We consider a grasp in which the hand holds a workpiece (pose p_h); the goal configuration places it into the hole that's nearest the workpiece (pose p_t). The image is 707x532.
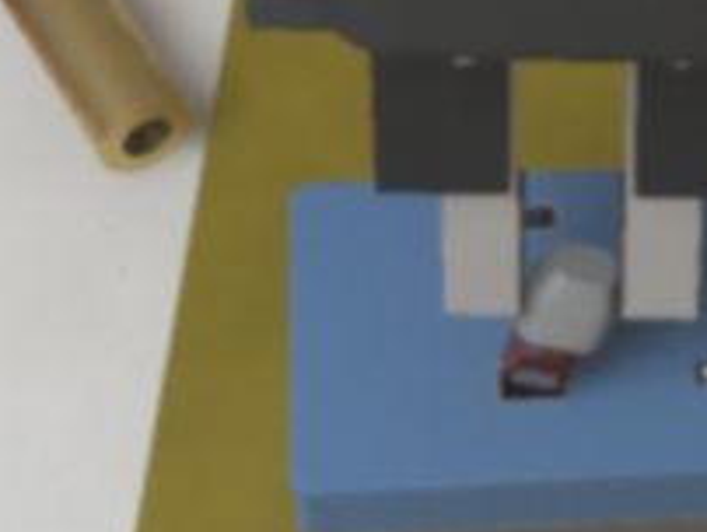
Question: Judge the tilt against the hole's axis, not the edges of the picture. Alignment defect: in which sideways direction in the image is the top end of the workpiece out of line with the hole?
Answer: Right
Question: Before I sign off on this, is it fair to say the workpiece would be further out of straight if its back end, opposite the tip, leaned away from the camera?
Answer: Yes
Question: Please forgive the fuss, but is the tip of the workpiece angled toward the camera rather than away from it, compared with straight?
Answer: Yes
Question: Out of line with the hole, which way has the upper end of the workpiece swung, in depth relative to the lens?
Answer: Away from the lens
